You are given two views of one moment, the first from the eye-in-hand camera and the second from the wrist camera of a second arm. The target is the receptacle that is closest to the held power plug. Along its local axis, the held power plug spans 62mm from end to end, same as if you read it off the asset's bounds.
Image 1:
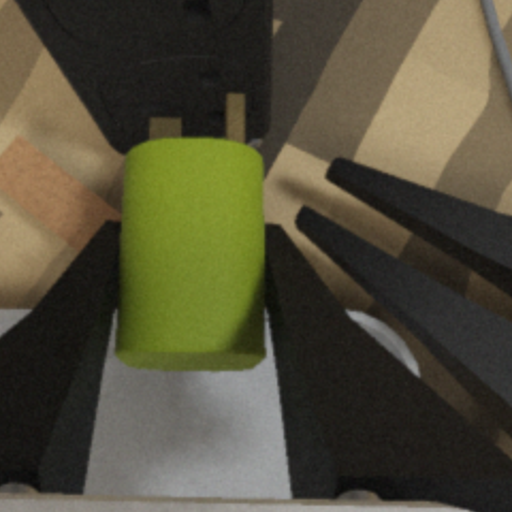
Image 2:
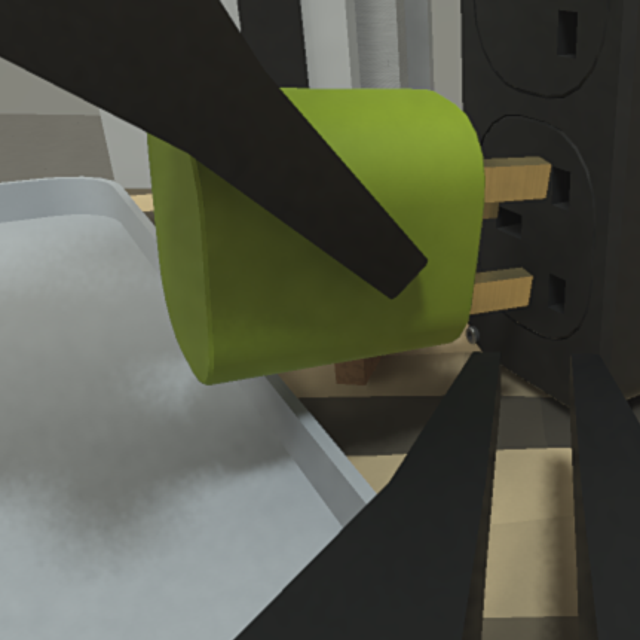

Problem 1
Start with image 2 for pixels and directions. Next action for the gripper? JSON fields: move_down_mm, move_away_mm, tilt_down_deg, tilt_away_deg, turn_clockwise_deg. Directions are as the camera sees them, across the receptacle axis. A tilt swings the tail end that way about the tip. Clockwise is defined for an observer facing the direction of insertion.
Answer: {"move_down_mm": 4.0, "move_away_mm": 6.2, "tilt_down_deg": 5, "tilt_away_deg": -3, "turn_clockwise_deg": -8}
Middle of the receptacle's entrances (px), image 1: x=179, y=103
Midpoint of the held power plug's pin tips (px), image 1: x=194, y=121
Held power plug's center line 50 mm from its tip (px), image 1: x=191, y=310
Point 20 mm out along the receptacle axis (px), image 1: x=184, y=172
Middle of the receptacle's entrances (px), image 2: x=529, y=230
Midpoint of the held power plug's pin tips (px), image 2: x=509, y=214
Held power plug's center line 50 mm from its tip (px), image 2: x=255, y=236
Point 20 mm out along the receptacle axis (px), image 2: x=449, y=248
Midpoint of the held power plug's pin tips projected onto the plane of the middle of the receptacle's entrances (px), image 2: x=543, y=207
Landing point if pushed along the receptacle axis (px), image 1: x=192, y=90
